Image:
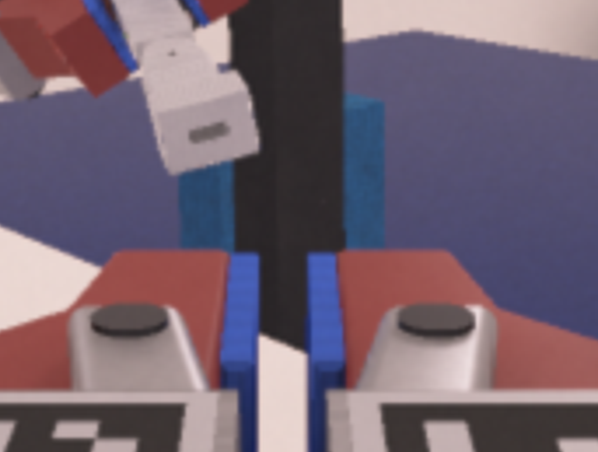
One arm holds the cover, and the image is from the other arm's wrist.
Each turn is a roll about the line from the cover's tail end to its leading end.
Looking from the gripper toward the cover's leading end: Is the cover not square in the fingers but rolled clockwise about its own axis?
No

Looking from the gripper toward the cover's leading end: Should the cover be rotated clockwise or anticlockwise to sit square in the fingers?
Clockwise
